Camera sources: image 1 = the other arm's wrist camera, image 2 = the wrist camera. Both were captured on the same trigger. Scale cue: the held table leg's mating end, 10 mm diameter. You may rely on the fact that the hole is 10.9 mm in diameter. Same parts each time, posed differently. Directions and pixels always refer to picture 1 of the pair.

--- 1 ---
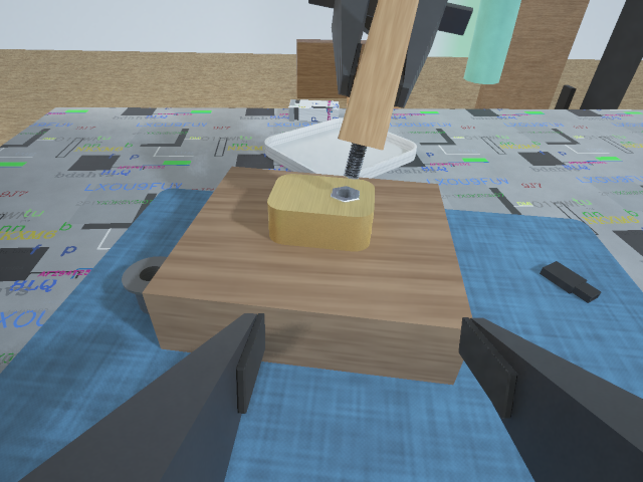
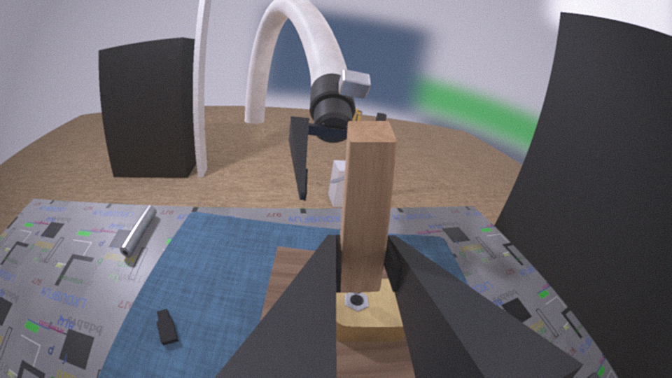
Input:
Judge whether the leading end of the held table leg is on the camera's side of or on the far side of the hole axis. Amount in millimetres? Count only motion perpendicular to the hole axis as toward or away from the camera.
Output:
Camera's side, 1.6 mm
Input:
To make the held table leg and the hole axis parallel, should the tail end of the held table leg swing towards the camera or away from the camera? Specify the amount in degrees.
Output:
Towards, 12°
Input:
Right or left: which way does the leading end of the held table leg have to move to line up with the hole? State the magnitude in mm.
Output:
Left, 2.5 mm
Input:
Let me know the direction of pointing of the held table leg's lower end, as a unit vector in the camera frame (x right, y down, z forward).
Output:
[-0.22, 0.88, 0.41]
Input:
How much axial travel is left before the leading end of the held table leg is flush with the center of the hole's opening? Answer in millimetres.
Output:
12.4 mm

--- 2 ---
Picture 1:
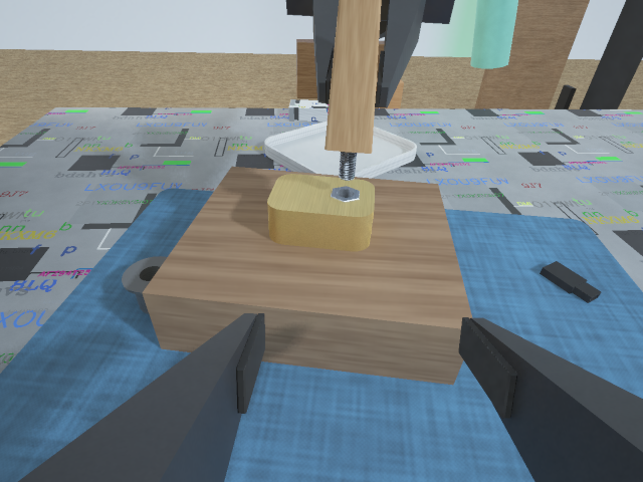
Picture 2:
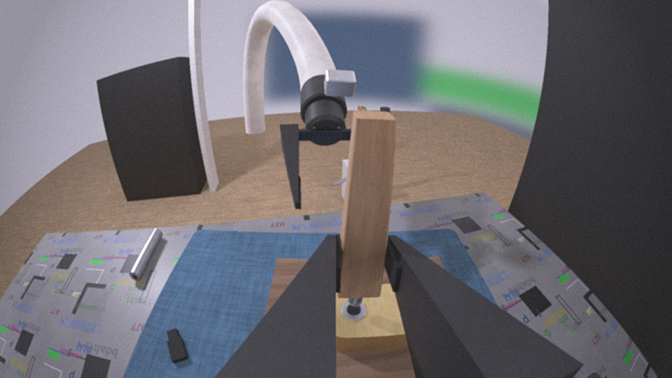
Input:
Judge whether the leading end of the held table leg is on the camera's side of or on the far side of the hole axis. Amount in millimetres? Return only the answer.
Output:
0.0 mm
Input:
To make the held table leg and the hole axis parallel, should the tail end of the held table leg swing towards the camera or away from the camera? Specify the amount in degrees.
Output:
0°
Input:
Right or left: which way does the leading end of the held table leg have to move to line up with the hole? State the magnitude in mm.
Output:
0.0 mm
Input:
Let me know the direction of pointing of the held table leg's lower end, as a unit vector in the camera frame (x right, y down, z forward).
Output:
[-0.03, 0.80, 0.60]
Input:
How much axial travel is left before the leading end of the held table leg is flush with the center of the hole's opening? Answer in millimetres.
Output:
11.1 mm

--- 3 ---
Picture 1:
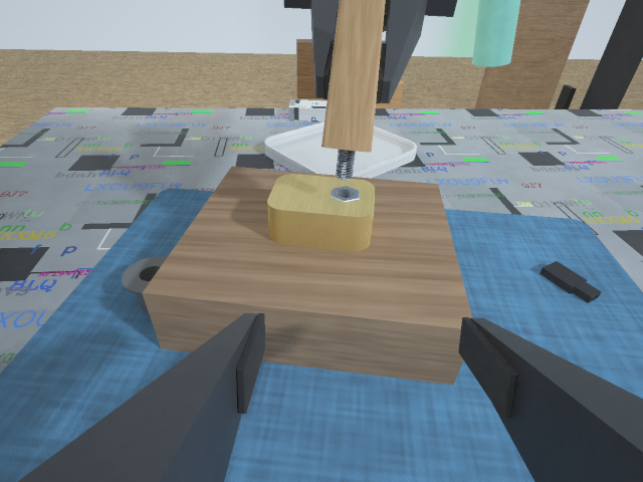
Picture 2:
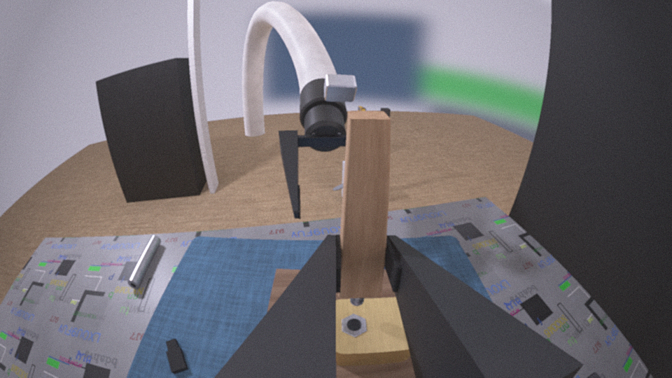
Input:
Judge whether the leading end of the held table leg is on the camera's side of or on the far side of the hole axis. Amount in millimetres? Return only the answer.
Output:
Camera's side, 10.1 mm
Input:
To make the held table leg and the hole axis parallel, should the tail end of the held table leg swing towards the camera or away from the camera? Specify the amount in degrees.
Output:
0°
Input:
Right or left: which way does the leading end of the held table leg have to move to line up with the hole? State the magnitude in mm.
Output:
Right, 1.6 mm
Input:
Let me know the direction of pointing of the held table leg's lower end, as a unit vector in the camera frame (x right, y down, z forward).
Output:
[-0.06, 0.80, 0.60]
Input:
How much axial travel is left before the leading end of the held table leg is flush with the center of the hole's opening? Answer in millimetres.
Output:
16.5 mm

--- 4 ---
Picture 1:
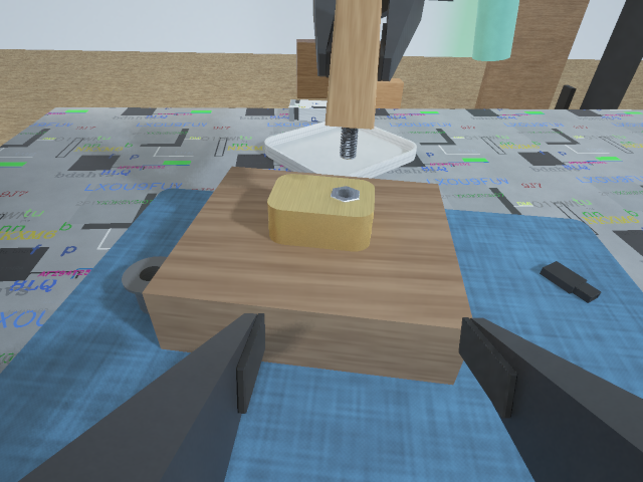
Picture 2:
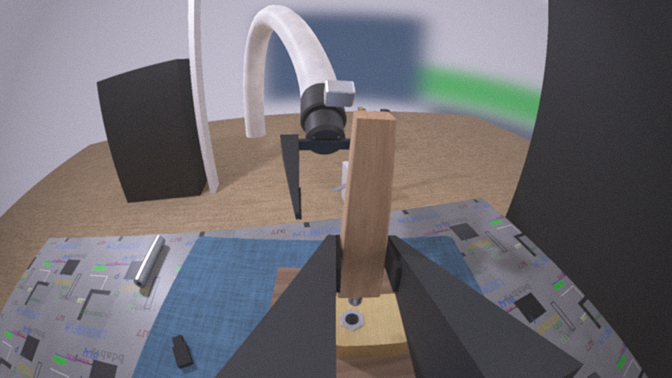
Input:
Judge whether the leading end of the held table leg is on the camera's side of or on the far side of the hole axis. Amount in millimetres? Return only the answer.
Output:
Camera's side, 0.2 mm
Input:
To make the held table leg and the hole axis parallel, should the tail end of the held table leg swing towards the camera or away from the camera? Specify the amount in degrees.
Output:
0°
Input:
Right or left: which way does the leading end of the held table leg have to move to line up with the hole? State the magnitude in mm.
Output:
Right, 0.4 mm
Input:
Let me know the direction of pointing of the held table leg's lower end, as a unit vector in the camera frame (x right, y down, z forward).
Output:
[-0.03, 0.80, 0.60]
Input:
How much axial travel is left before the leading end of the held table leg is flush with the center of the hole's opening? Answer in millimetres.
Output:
24.7 mm

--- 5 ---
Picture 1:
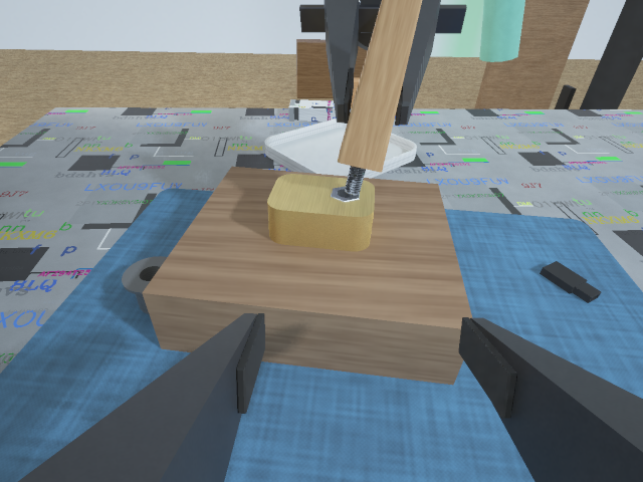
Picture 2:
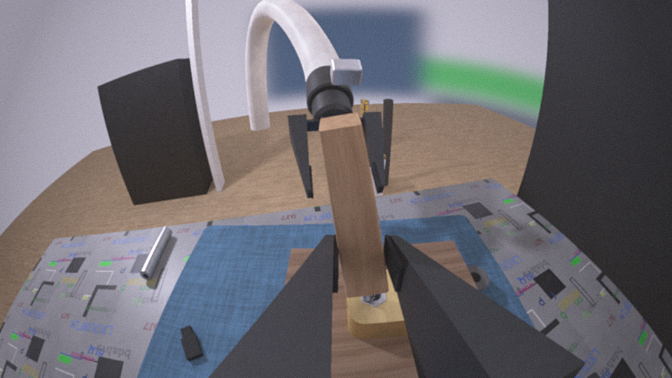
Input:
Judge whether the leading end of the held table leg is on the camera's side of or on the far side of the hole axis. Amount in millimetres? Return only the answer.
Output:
Far side, 0.9 mm
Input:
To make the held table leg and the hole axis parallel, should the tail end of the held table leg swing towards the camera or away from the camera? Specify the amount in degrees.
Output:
Towards, 3°
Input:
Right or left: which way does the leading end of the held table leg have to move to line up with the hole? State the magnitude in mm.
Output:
Left, 3.9 mm
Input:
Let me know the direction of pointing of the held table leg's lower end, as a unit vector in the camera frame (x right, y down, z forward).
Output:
[-0.19, 0.81, 0.56]
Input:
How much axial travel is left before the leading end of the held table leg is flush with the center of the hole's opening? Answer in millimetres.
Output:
0.9 mm
